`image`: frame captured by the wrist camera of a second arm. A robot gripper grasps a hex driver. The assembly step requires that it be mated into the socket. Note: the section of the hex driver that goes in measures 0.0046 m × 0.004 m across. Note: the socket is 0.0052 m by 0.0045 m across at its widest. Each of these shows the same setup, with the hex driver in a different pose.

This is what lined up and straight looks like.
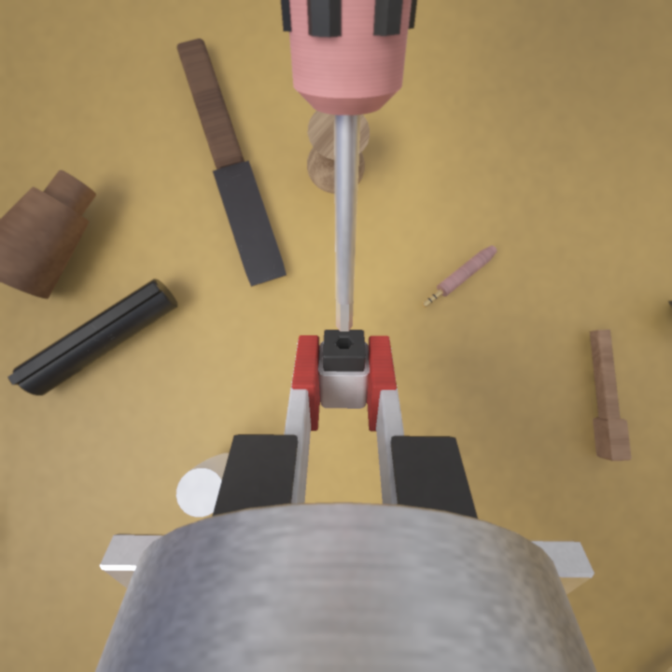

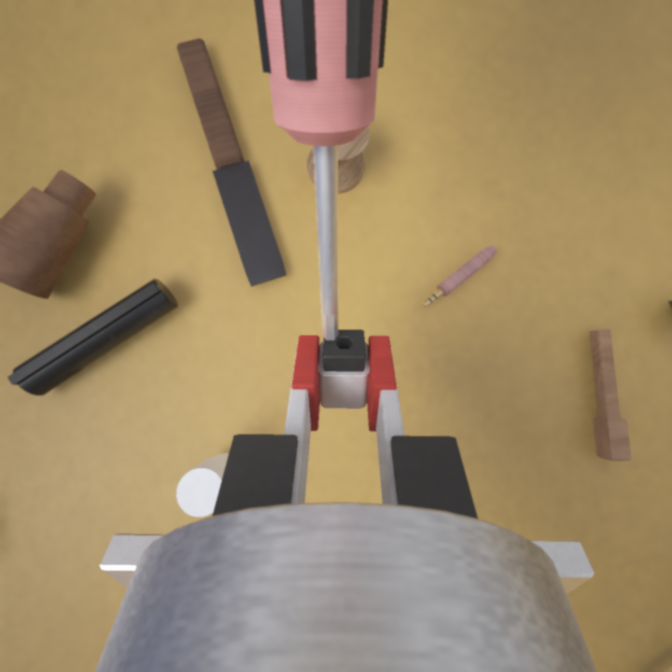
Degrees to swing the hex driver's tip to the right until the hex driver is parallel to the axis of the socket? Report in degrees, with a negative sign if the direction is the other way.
0.0
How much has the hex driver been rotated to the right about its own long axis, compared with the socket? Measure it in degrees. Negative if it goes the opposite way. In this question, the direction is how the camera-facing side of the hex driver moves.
+2.9
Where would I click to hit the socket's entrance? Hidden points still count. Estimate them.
(344, 342)
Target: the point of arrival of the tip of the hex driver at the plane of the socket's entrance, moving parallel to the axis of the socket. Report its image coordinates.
(330, 338)

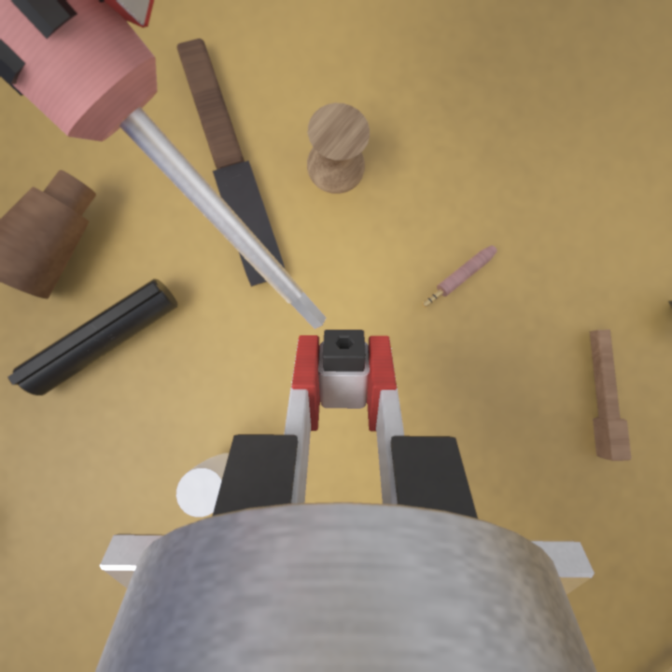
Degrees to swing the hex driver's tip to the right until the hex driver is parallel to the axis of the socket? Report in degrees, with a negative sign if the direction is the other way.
-32.0
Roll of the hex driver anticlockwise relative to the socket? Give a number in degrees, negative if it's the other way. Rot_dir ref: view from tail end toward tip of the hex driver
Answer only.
+2.0
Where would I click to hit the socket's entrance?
(344, 342)
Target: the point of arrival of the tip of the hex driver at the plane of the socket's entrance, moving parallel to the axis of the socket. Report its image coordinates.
(321, 360)
